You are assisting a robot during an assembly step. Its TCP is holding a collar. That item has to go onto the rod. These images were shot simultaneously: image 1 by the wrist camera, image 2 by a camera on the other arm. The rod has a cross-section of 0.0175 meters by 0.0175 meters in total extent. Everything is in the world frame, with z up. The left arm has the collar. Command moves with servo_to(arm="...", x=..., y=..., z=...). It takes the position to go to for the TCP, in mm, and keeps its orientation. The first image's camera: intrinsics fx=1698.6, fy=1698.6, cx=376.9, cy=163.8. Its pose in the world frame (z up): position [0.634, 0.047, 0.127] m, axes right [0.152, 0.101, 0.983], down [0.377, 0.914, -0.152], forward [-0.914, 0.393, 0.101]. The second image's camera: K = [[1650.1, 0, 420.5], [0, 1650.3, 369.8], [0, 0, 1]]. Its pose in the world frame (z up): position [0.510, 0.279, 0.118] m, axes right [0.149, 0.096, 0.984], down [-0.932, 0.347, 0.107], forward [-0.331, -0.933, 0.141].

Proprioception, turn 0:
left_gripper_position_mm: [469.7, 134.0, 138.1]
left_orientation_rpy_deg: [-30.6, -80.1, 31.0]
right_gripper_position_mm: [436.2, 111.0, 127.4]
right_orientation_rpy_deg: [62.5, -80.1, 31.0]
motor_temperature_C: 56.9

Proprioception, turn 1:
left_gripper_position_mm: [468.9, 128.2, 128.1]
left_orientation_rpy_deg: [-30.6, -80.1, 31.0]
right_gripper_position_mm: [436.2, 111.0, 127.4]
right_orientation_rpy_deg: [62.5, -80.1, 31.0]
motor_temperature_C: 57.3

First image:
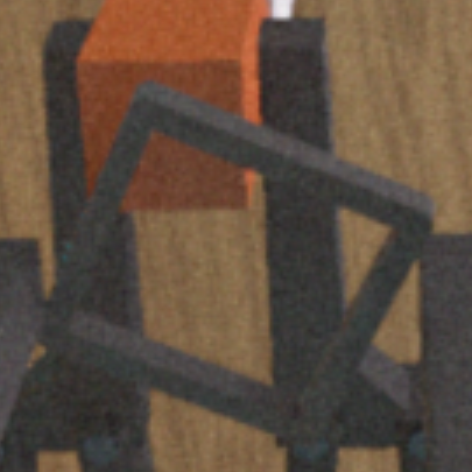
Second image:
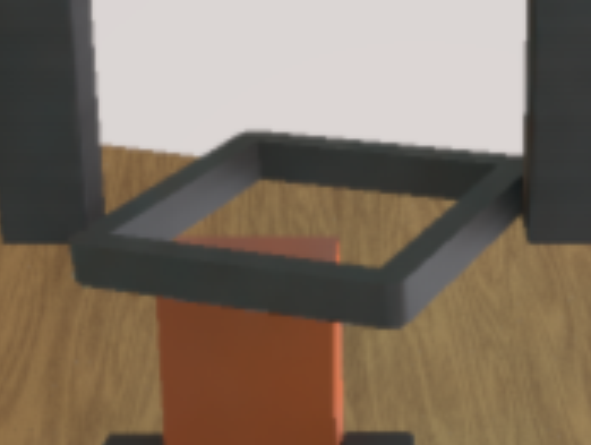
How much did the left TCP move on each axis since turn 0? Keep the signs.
[-0.8, -5.8, -10.0]
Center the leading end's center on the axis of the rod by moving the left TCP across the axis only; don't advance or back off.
servo_to(arm="left", x=468.0, y=115.3, z=121.9)
